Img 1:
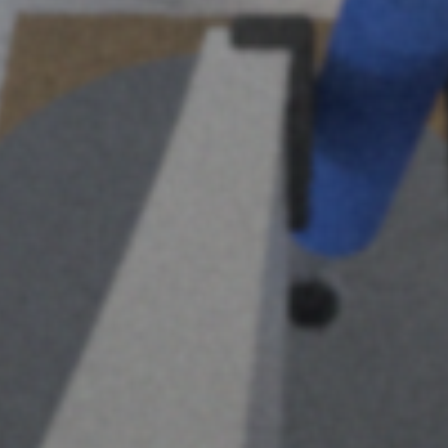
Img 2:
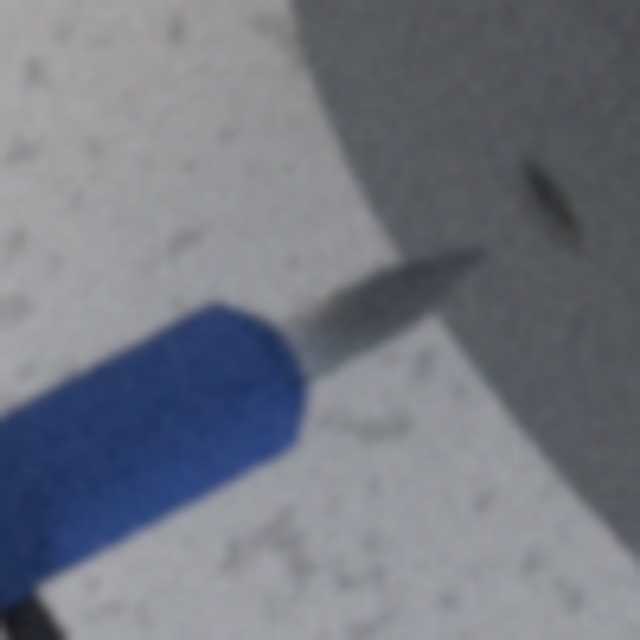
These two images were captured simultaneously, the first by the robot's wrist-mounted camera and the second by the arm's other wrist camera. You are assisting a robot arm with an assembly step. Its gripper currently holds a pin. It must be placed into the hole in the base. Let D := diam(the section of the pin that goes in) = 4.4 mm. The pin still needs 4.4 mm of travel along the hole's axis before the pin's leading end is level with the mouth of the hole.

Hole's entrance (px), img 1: [312, 299]
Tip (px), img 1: [304, 280]
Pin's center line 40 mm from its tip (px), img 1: [379, 82]
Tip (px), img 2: [486, 250]
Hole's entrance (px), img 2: [540, 199]
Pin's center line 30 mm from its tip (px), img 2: [58, 479]
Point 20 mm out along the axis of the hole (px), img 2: [271, 390]
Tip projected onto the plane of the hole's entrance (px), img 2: [545, 208]
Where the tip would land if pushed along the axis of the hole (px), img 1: [305, 299]
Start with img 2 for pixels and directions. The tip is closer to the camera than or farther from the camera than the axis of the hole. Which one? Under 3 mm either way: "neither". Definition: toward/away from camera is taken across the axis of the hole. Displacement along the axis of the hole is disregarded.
neither
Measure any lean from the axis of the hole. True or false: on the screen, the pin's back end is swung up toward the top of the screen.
True
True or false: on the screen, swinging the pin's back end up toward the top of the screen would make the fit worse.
True
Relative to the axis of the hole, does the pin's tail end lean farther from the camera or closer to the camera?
Closer
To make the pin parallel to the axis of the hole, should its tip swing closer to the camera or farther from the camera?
Closer
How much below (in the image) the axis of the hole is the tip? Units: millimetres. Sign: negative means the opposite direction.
0.6
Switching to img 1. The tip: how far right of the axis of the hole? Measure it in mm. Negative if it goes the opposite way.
-0.7
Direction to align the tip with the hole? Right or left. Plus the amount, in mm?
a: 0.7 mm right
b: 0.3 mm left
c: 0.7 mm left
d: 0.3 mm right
a
